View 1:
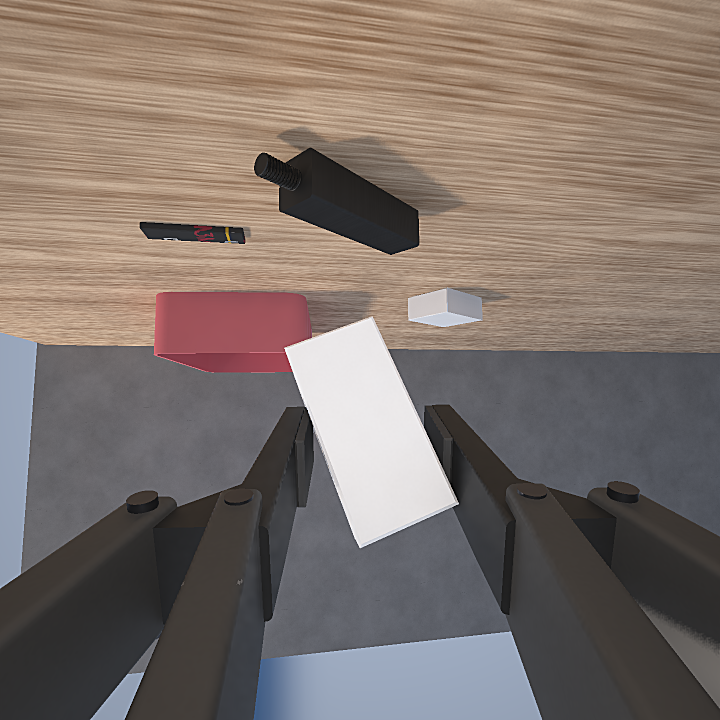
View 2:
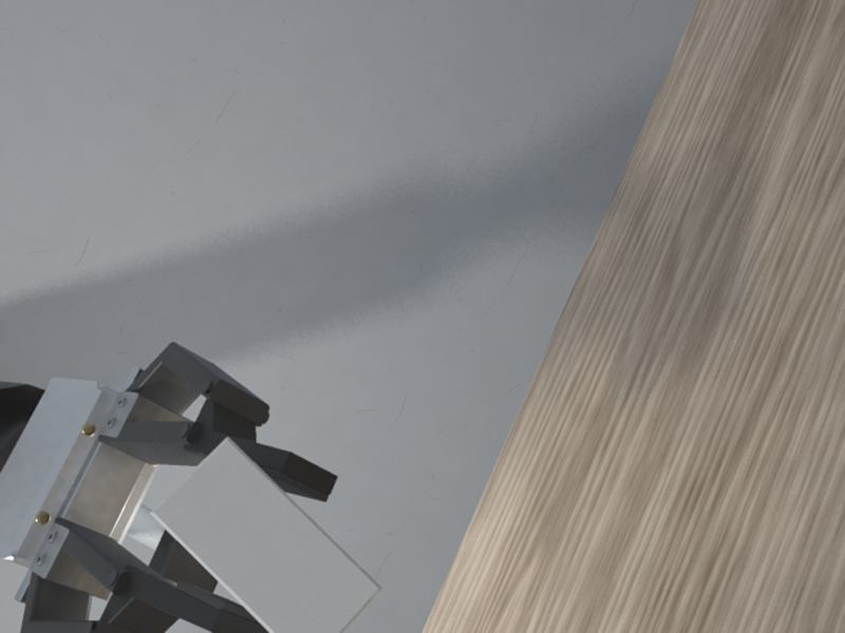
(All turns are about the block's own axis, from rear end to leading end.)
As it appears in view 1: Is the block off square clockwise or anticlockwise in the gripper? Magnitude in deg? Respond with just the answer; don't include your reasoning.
anticlockwise, 21.1°

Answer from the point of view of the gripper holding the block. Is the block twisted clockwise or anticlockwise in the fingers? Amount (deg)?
anticlockwise, 21.1°
